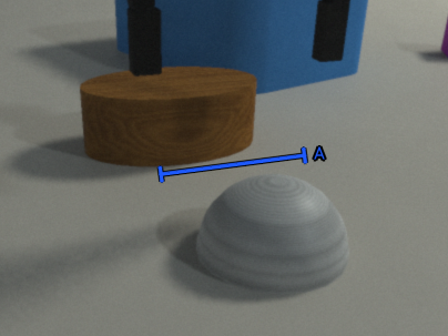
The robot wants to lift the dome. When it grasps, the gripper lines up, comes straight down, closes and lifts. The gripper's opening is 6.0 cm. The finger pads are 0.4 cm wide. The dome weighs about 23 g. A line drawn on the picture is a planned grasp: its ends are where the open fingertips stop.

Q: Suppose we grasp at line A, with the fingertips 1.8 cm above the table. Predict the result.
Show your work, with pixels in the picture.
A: Open fingertips: (160, 174) and (304, 155)
Way in: clear.
Between the pads: nothing. They close 1.3 cm to the side of it.
Answer: The fingers miss it, and close on air.
